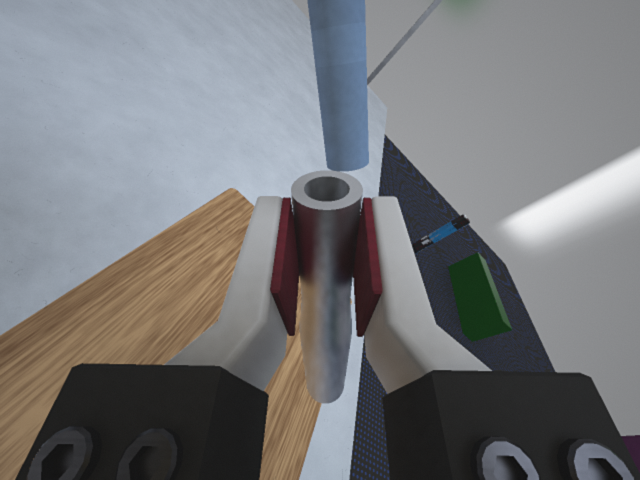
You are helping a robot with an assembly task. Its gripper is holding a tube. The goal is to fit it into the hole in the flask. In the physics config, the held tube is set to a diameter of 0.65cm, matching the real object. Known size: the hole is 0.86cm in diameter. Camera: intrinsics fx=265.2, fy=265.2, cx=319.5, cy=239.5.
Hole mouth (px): (326, 188)
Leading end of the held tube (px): (347, 163)
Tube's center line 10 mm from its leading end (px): (342, 90)
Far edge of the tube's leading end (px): (347, 156)
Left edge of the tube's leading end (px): (326, 165)
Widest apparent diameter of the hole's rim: 46 px
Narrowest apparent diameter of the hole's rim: 25 px
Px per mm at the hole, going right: 5.3
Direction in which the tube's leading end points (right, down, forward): [0.13, 0.81, 0.57]
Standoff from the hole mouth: 7.5 mm
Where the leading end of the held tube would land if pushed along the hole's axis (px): (345, 203)
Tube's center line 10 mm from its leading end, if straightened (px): (352, 92)

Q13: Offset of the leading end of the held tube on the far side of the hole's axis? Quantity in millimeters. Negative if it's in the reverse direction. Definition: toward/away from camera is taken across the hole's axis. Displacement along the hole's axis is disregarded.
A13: -4.6

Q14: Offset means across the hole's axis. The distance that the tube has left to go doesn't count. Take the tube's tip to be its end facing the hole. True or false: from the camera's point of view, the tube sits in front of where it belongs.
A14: True

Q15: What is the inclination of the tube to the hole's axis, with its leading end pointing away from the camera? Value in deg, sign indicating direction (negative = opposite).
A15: -7.8

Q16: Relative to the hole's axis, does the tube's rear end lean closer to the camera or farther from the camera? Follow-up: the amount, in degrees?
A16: 7.8 degrees farther

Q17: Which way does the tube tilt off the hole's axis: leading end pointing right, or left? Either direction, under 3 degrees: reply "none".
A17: Right
